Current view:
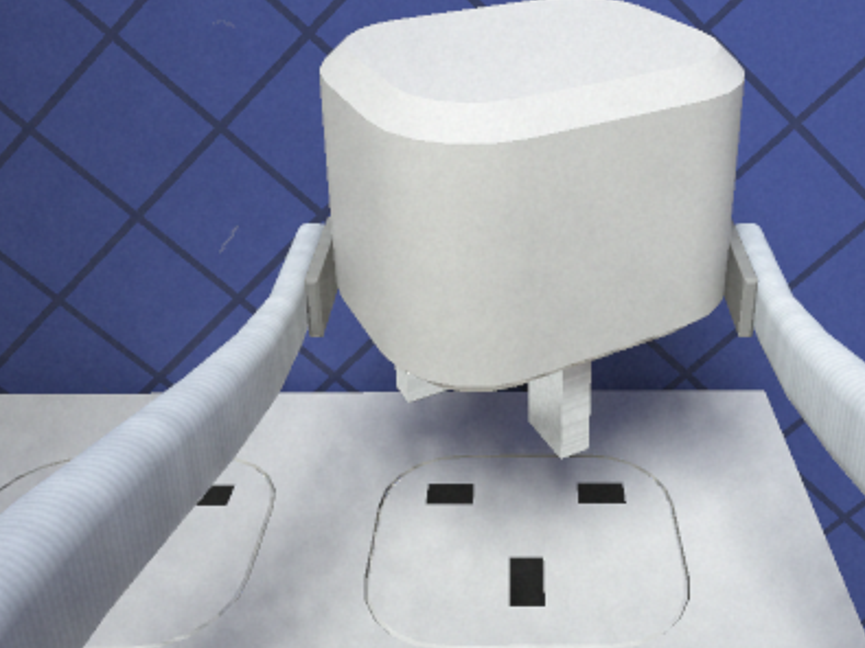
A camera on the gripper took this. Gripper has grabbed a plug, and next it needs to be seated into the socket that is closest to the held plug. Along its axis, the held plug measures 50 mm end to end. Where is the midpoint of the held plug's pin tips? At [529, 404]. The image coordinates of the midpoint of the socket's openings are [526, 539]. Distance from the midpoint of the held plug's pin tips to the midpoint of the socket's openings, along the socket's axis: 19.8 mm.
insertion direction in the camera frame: [0.01, 0.95, 0.32]
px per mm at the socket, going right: 7.3
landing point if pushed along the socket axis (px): [529, 526]
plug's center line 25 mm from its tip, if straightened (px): [528, 232]
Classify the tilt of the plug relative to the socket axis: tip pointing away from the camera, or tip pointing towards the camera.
away
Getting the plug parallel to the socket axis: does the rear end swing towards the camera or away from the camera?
away
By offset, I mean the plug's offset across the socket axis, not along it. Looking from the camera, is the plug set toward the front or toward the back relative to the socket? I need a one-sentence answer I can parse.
It is set toward the back.
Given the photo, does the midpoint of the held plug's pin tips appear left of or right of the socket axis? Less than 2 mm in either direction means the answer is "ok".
ok
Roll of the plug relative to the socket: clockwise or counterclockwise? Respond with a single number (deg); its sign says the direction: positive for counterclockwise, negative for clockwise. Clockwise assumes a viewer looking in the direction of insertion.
29
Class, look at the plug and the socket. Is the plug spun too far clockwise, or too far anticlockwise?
anticlockwise
